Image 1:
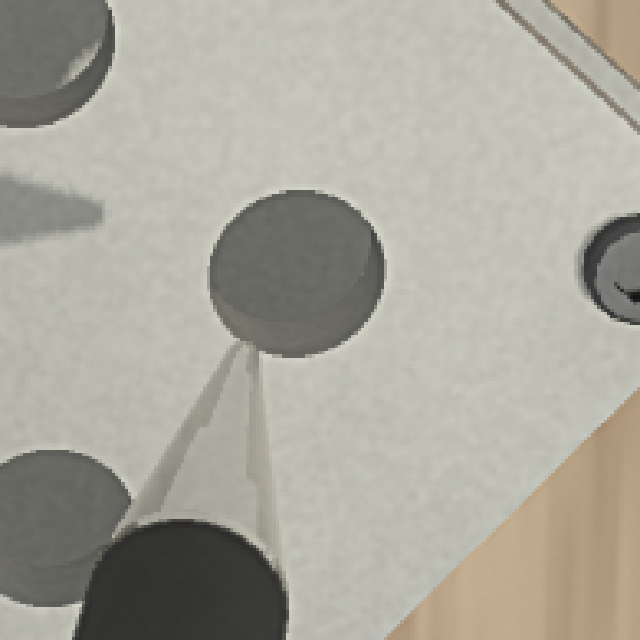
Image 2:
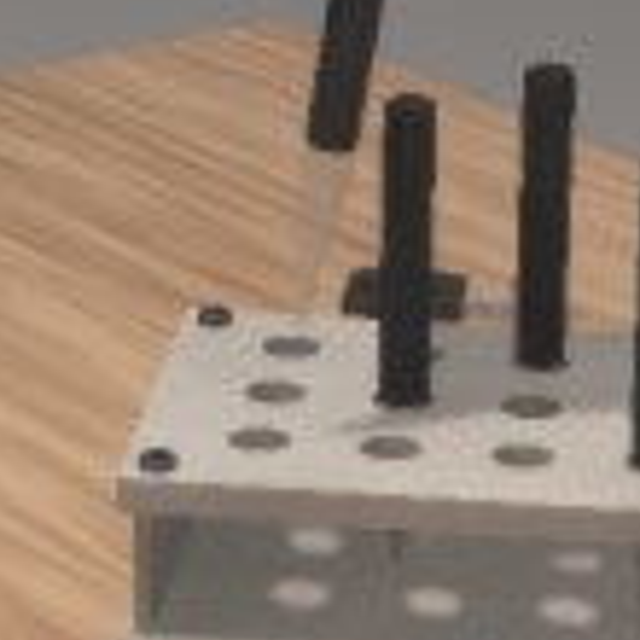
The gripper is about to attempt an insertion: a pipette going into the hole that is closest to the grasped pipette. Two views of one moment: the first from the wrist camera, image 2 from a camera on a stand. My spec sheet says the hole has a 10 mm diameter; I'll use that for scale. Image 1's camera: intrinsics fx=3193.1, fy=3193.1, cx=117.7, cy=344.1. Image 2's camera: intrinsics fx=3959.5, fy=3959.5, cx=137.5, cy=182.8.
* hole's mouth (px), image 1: [296, 274]
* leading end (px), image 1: [243, 356]
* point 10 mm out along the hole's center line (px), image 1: [320, 339]
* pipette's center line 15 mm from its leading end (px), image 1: [216, 477]
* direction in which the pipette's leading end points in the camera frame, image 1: [0.12, -0.36, 0.92]
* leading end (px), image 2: [299, 321]
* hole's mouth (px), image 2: [259, 439]
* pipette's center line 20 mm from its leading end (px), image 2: [321, 197]
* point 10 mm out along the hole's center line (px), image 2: [260, 380]
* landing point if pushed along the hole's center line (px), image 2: [297, 439]
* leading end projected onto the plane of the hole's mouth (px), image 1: [204, 226]

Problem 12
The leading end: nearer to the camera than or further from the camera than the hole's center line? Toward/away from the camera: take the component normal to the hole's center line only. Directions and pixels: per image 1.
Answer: nearer

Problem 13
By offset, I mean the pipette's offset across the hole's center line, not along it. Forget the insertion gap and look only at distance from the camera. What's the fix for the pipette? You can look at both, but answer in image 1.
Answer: Move it away from the camera.

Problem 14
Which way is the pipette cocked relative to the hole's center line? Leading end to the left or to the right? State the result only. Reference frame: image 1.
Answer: right

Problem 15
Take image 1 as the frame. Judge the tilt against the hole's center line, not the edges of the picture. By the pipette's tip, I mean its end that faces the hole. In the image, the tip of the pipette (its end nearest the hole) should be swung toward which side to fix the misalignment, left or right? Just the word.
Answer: left

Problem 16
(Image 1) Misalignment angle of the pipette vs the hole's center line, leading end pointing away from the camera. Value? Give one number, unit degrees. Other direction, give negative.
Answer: +3

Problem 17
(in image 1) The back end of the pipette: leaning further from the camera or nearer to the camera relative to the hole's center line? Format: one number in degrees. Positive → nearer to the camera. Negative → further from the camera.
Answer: +3

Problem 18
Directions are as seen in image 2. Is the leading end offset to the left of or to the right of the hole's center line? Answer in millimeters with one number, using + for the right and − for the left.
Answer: +6.0

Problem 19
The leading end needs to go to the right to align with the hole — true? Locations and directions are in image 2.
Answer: no
